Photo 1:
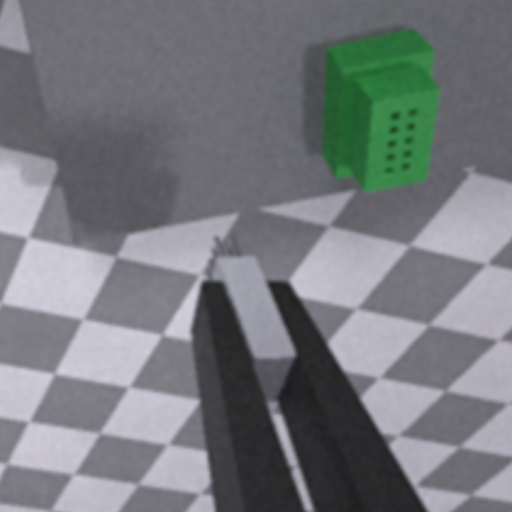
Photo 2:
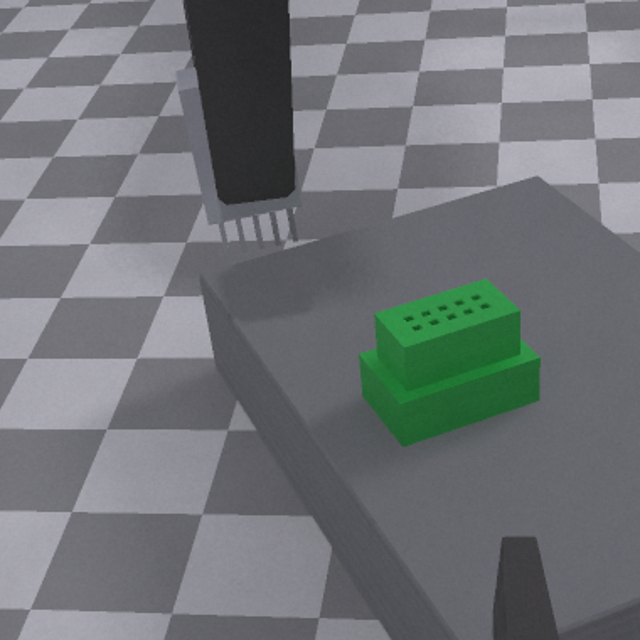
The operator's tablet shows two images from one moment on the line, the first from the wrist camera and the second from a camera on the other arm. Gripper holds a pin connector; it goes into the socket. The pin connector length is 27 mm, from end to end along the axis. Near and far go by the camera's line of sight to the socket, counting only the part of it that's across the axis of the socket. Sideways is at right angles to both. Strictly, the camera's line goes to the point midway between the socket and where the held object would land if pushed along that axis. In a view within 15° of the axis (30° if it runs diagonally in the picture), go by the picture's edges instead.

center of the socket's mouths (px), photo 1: [400, 142]
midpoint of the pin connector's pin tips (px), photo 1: [217, 259]
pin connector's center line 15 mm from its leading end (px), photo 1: [241, 325]
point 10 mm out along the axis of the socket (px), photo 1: [428, 180]
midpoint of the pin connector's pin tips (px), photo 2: [260, 243]
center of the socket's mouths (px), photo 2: [446, 311]
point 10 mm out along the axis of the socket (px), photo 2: [444, 245]
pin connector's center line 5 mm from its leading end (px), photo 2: [254, 213]
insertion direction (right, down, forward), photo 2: [0.10, 0.75, 0.65]
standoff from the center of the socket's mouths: 1.4 mm
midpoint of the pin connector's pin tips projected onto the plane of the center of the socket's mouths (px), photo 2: [261, 251]
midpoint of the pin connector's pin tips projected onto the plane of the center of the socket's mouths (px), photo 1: [215, 254]

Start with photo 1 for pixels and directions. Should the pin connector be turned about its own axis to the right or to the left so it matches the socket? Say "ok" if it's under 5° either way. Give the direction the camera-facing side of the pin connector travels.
left

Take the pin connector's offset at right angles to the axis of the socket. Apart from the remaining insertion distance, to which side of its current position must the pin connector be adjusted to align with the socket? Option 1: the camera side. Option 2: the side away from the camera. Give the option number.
1

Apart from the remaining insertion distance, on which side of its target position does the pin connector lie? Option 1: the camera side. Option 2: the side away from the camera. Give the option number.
2

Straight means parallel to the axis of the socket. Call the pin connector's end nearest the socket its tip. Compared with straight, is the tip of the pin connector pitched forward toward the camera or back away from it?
The tip is pitched forward toward the camera.

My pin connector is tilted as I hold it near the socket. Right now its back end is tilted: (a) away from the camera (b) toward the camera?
a

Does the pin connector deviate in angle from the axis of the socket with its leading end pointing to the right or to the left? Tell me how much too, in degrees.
0°
